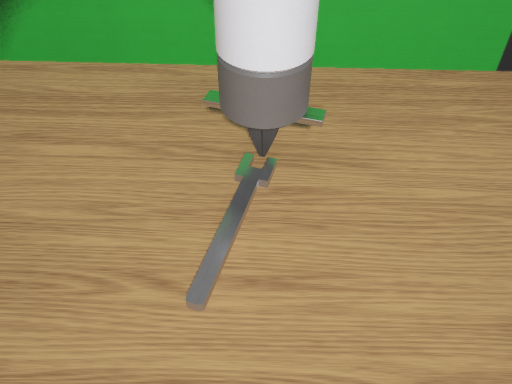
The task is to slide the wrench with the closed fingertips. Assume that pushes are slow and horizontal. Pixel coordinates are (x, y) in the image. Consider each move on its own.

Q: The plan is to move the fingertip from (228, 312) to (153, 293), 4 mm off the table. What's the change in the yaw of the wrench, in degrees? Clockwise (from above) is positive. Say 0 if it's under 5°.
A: 18

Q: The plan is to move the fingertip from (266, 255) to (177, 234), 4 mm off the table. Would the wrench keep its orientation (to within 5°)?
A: No

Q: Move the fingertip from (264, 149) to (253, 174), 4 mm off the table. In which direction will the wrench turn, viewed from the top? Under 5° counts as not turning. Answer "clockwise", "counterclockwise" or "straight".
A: straight

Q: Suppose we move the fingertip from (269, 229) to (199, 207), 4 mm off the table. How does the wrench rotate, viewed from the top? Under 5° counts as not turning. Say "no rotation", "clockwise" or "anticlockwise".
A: clockwise

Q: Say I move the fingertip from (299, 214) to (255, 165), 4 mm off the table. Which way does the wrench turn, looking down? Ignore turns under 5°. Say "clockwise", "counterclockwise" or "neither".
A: counterclockwise

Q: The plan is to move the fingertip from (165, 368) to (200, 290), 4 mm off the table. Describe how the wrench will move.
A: It slides along with almost no turn.
